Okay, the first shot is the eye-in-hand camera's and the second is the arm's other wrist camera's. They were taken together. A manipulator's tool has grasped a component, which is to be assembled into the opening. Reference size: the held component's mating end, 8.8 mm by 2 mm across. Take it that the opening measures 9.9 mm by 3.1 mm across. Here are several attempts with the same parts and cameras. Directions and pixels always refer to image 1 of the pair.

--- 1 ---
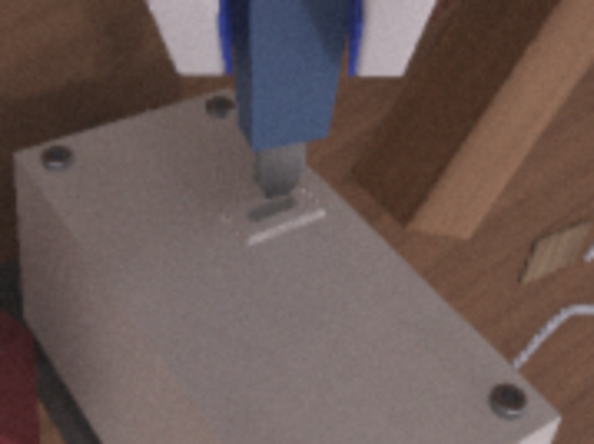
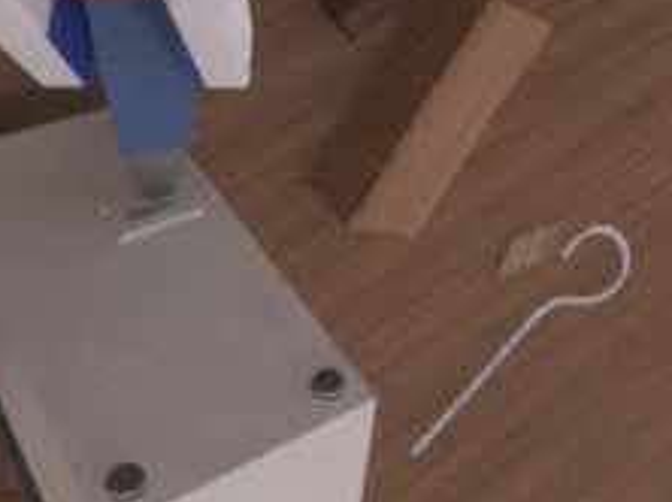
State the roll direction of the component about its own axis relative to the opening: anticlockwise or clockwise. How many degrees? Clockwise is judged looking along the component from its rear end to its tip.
clockwise, 14 degrees
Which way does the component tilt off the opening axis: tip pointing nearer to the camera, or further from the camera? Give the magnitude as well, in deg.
nearer, 1 degree
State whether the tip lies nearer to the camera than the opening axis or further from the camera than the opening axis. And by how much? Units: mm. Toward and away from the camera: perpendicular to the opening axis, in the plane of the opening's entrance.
further, 3.3 mm
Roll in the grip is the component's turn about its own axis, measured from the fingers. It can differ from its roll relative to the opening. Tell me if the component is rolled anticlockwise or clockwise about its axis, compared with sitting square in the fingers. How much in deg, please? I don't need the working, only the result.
anticlockwise, 22 degrees
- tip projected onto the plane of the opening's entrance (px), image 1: [278, 195]
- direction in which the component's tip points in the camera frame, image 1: [-0.07, 0.81, 0.59]

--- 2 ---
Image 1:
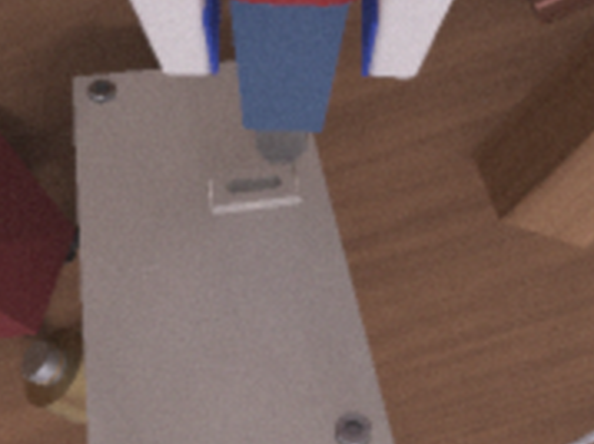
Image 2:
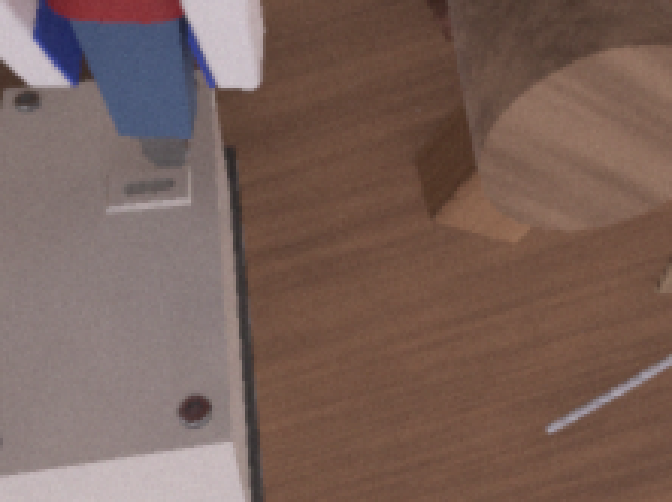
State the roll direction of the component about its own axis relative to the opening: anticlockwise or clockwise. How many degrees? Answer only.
clockwise, 10 degrees
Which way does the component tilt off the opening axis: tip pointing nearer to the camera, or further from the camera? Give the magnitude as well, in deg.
further, 6 degrees
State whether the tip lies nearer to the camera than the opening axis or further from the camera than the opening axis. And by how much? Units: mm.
further, 0.9 mm
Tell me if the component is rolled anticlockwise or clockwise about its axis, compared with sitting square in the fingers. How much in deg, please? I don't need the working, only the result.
0 degrees
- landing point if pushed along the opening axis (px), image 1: [280, 180]
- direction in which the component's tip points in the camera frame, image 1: [-0.05, 0.63, 0.78]

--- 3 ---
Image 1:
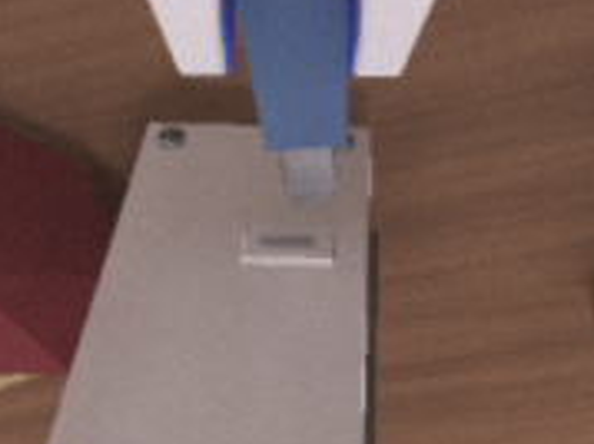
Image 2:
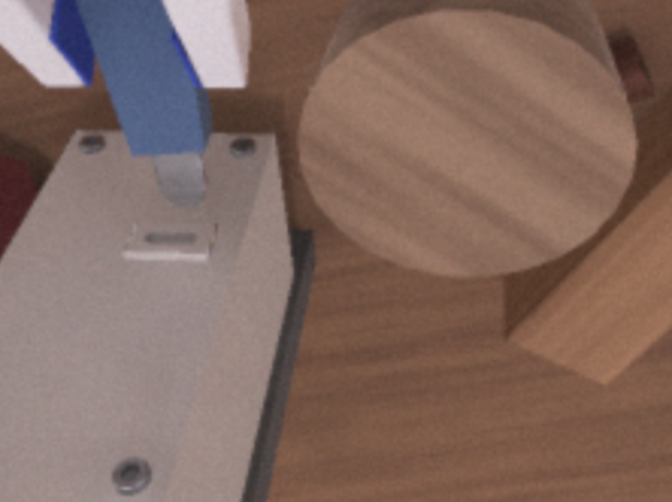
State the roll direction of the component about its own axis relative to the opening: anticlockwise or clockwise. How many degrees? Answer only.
anticlockwise, 4 degrees
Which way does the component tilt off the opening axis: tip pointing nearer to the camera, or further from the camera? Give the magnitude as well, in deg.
nearer, 6 degrees
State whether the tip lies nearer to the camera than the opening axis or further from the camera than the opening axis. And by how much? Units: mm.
further, 1.1 mm
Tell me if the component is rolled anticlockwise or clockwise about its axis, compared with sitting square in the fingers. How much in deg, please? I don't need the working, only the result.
clockwise, 1 degree
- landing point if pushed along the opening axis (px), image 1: [313, 235]
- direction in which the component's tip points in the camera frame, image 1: [0.08, 0.86, 0.50]

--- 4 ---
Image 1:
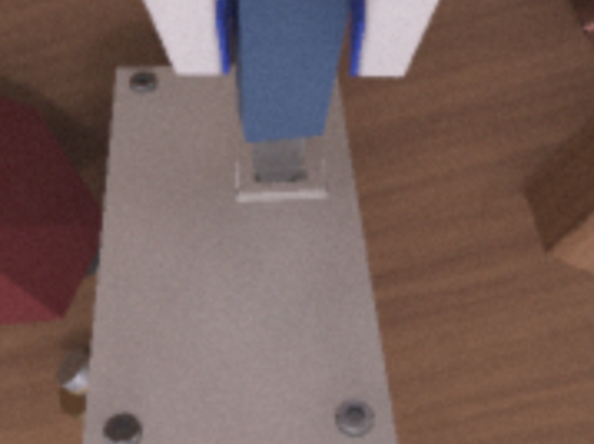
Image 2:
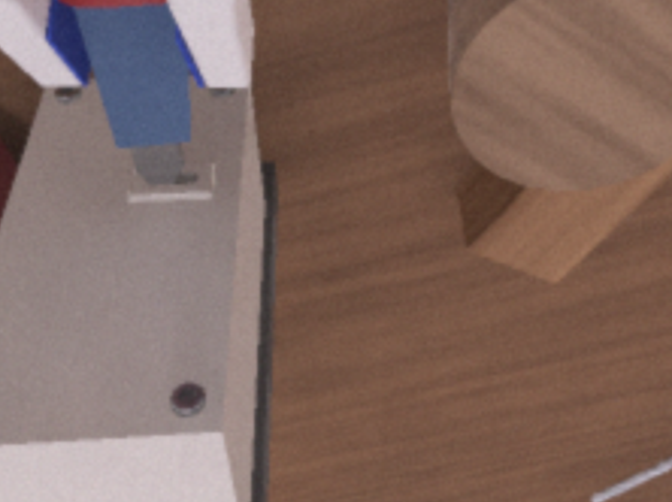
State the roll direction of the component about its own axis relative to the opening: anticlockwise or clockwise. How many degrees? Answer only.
anticlockwise, 7 degrees
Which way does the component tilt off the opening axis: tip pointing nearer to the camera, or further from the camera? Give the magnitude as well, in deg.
further, 2 degrees
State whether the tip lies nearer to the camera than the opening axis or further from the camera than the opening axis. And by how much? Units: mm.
nearer, 3.9 mm
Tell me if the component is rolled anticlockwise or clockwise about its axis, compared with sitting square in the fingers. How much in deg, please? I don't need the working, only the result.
anticlockwise, 11 degrees
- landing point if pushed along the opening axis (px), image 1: [276, 192]
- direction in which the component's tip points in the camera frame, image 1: [-0.06, 0.73, 0.68]

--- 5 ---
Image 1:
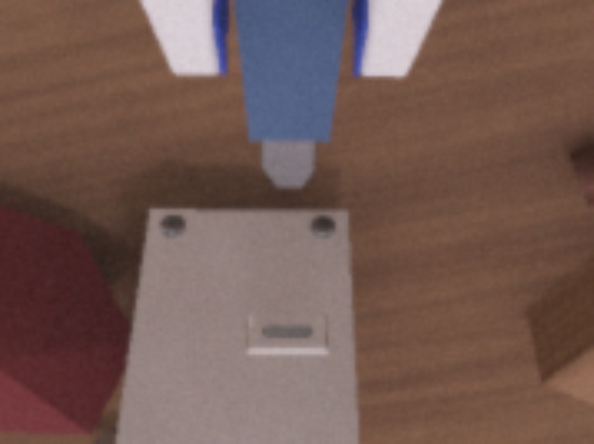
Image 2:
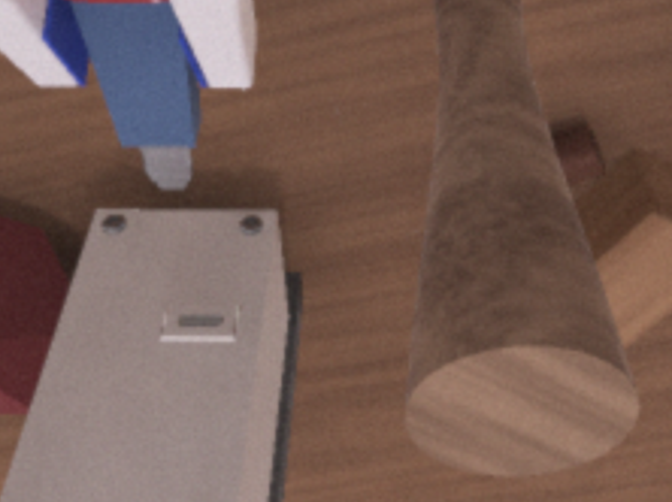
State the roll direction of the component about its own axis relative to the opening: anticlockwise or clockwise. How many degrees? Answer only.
0 degrees
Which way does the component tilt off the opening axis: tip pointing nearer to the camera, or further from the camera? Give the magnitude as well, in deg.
0 degrees
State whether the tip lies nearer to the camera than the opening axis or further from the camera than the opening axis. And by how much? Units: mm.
0.0 mm
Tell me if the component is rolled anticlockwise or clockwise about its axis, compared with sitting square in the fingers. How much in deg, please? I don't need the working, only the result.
0 degrees
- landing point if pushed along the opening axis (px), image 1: [287, 331]
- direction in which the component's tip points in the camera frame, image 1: [-0.02, 0.75, 0.66]

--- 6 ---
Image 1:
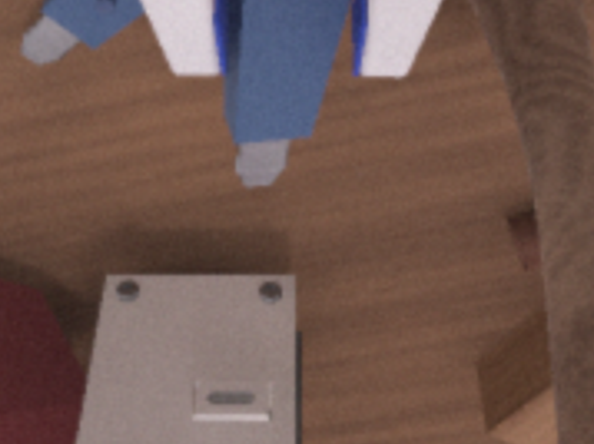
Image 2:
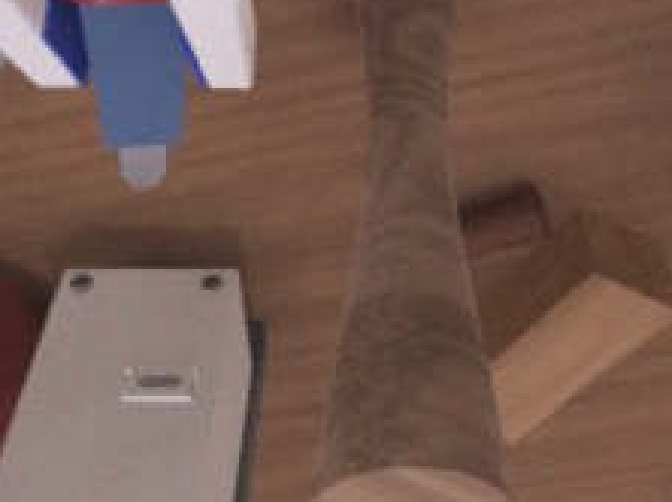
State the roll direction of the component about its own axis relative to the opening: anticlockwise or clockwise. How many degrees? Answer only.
anticlockwise, 16 degrees
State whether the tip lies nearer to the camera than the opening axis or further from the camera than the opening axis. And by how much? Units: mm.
further, 1.4 mm
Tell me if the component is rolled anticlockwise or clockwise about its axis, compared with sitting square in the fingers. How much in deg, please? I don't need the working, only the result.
anticlockwise, 16 degrees
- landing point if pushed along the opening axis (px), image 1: [261, 390]
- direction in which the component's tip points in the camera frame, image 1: [-0.14, 0.75, 0.65]
